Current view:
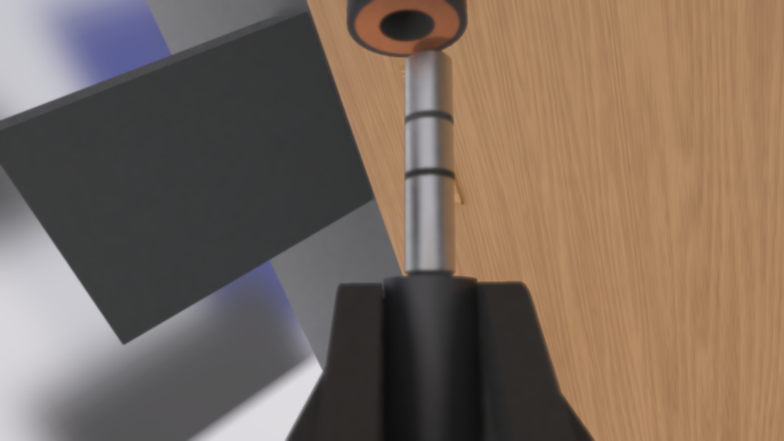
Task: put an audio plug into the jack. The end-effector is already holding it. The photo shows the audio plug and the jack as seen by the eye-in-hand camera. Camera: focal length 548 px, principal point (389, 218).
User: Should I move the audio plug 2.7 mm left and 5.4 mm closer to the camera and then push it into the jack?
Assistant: No. Tilt the audio plug's tail end 2.6 degrees closer to the camera, pivoting on its tip. Then make that move, and slide it straight in.
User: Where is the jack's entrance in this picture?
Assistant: (407, 25)
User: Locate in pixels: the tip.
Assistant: (428, 56)
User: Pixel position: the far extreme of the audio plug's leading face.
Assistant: (428, 63)
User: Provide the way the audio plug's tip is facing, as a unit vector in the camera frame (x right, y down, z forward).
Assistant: [0.01, -0.98, 0.20]
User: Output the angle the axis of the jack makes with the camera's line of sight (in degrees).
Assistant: 56.8
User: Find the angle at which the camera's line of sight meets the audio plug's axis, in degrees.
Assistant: 62.3
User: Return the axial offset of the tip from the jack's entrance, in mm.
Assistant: 1.2
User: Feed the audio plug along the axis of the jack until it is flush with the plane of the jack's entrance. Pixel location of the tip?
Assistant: (428, 48)
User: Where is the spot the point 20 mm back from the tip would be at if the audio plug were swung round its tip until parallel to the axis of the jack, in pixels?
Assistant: (432, 199)
